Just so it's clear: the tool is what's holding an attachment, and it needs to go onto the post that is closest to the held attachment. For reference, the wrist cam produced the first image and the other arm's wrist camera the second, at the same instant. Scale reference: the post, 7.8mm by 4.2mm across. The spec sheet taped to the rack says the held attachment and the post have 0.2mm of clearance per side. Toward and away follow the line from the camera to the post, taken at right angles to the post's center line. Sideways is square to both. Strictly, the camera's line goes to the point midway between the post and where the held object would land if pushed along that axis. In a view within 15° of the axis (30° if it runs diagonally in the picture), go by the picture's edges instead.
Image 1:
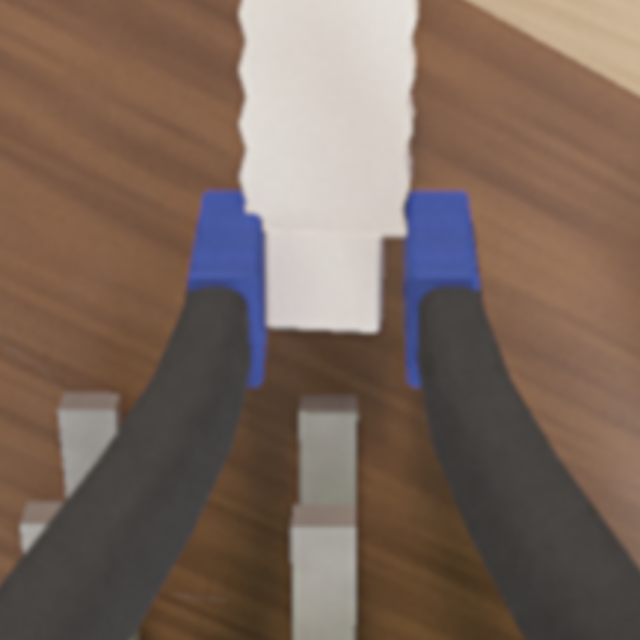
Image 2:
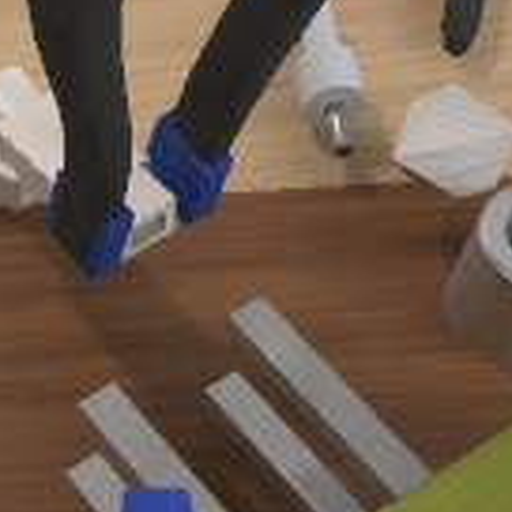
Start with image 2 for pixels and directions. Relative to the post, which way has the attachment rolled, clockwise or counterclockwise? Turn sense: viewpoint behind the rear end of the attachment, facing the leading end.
clockwise
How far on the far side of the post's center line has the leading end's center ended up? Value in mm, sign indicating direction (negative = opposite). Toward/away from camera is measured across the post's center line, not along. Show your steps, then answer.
Image 2: leading end at [148, 230], post at [242, 312]
Image 1: leading end at [325, 313], post at [324, 516]
Let g be the gap along the axis, d the offset away from image 2's camera, and s the offset to the right in image 2
s ≈ -2.2 mm
In image 2 it looks 23.6 mm out along the axis: 0.93 g - 0.36 d = 23.6
In image 1 it looks 23.3 mm out along the axis: 0.77 g + 0.53 d - 0.35 s = 23.3
Solving: g = 26.8 mm, d = 3.6 mm
Final answer: 3.6
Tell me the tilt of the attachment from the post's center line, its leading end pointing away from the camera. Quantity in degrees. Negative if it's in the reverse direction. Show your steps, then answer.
Leading end at [148, 230]
30 mm back along its center line: [56, 143]
If it were straight, that would be at [55, 131]
The difference has a component of 8.5 px away from the camera
At about 2.6 px/mm, that's 8.5 / 2.6 = 3.3 mm
Its rear end leans asin(3.3 / 30) = 6° that way, so its leading end points toward the camera
Final answer: -6
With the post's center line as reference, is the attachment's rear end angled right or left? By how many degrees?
left, 3 deg
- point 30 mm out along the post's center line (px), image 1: [324, 306]
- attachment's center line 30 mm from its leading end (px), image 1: [329, 65]
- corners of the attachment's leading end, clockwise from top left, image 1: [274, 294], [382, 299], [378, 333], [264, 327]
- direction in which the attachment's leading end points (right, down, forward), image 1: [-0.02, 0.94, 0.33]
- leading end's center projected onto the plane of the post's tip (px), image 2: [238, 326]
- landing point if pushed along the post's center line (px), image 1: [325, 494]
